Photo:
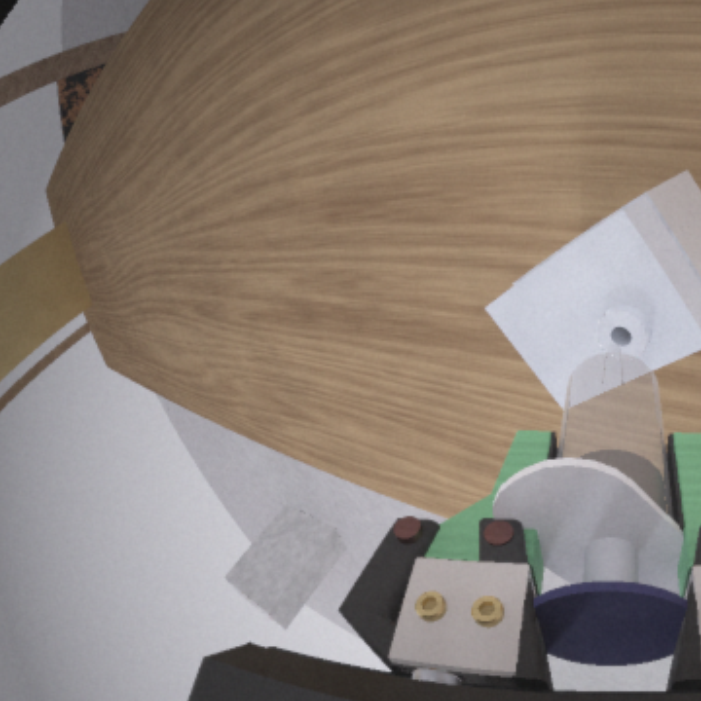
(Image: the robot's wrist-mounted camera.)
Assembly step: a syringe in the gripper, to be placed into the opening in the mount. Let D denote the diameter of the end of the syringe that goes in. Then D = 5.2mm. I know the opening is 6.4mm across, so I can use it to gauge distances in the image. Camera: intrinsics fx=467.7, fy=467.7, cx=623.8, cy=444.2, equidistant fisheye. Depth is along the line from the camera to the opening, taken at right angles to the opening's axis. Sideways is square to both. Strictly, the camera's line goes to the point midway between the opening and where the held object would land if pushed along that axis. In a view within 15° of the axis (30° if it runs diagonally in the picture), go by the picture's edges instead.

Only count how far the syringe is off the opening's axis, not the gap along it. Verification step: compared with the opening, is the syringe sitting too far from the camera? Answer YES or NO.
NO

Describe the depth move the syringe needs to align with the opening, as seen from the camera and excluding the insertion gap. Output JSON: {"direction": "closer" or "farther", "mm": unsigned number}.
{"direction": "farther", "mm": 2}

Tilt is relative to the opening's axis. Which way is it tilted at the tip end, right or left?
left
